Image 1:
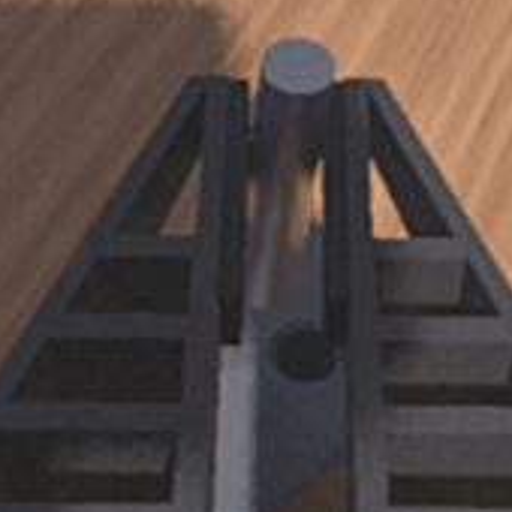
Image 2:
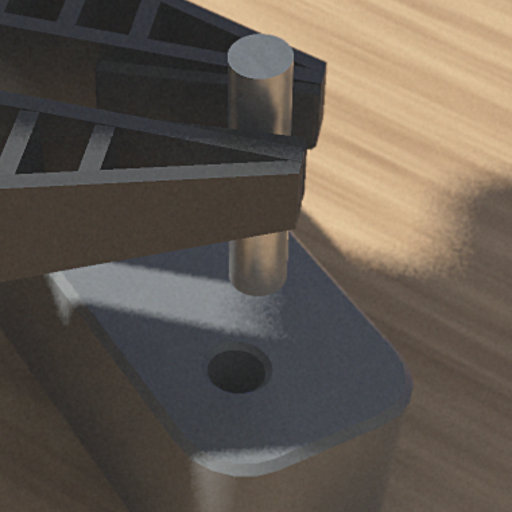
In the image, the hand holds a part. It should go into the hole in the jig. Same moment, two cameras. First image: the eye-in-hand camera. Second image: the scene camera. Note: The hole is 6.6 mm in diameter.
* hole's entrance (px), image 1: [305, 351]
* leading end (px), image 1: [265, 281]
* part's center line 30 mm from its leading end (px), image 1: [295, 81]
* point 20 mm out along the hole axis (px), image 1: [310, 225]
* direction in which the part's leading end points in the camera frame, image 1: [-0.10, 0.70, 0.70]
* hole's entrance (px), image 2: [237, 367]
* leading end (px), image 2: [257, 274]
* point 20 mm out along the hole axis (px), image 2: [255, 240]
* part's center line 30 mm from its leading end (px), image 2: [260, 72]
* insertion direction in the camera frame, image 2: [-0.01, 0.66, 0.75]
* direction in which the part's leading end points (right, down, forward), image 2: [0.10, 0.61, 0.79]
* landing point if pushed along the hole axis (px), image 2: [247, 341]
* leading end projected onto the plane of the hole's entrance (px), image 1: [265, 347]

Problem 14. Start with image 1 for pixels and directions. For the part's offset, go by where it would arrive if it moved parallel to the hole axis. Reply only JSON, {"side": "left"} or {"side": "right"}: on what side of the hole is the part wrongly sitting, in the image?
{"side": "left"}

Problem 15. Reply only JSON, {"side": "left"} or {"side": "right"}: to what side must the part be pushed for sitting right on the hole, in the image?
{"side": "right"}

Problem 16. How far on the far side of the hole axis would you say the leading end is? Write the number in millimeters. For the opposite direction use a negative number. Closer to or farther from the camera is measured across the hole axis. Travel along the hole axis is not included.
0.4

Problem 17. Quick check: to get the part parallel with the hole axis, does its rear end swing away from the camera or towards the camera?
away

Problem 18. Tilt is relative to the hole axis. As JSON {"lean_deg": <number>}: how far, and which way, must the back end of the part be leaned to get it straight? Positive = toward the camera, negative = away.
{"lean_deg": -5}
